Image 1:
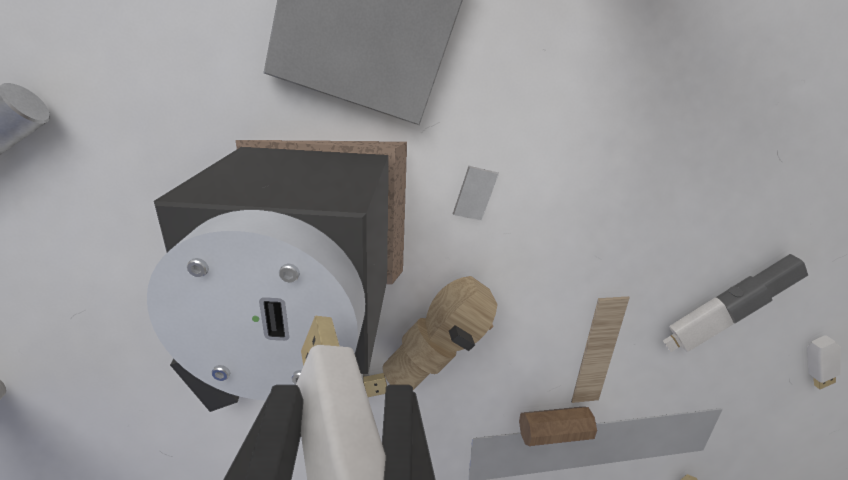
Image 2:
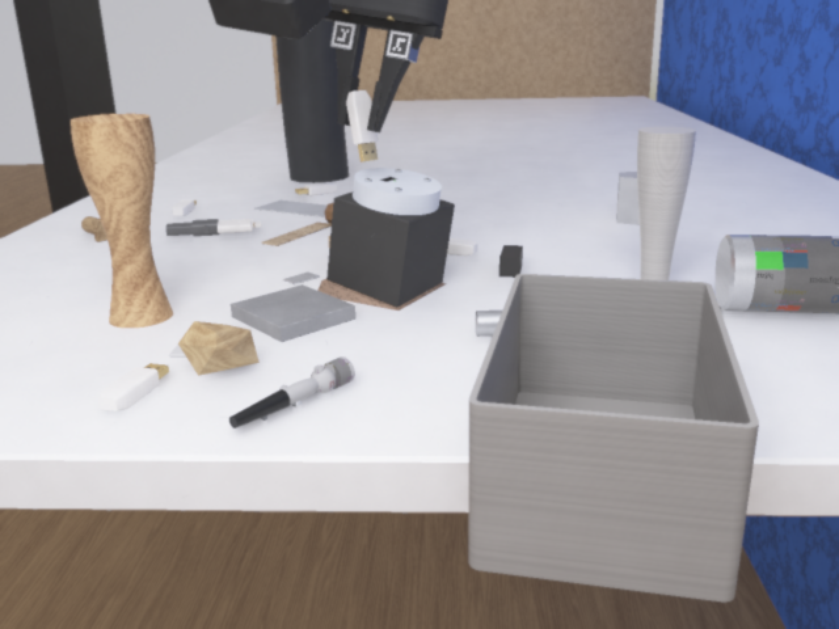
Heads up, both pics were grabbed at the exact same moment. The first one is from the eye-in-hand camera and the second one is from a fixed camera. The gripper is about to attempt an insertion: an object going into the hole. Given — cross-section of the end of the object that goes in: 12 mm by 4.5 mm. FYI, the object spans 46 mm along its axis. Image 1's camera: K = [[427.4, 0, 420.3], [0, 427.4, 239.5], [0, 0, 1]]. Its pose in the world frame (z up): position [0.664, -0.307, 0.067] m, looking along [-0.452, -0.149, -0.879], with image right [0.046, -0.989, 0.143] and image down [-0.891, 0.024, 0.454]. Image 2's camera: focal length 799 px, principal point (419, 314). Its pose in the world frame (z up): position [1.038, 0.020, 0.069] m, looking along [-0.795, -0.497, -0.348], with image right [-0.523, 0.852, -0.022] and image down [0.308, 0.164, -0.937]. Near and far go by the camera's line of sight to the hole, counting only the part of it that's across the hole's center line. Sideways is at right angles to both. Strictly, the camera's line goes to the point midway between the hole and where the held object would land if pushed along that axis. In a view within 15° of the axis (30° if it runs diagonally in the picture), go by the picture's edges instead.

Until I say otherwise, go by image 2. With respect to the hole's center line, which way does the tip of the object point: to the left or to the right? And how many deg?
Right, 17°

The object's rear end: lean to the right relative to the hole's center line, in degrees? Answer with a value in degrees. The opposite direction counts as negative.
-17

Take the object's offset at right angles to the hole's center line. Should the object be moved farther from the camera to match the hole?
No

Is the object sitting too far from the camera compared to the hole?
Yes

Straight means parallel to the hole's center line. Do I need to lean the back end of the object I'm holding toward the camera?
Yes.

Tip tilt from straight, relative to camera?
16° toward the camera.

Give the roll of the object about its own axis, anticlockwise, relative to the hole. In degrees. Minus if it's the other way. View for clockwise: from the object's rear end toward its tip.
-22

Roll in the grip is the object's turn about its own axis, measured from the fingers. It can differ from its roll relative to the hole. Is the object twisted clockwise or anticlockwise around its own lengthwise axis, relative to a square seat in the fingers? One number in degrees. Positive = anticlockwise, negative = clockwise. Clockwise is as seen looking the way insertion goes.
-25
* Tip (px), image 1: (316, 334)
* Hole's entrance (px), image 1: (274, 319)
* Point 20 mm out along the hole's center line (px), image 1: (245, 370)
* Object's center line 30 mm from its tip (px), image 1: (338, 434)
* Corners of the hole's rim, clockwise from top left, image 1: (263, 300), (281, 301), (285, 337), (268, 336)
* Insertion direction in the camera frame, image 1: [0.04, -0.45, 0.89]
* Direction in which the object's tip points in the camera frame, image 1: [-0.34, -0.50, 0.80]
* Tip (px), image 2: (369, 160)
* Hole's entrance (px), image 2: (388, 179)
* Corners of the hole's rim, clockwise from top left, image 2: (380, 179), (390, 176), (396, 178), (386, 181)
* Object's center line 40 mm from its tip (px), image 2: (358, 101)
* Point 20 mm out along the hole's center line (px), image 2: (392, 150)
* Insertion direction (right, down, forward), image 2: [-0.13, 0.89, 0.43]
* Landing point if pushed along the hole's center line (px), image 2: (367, 174)
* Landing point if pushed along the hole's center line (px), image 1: (325, 311)
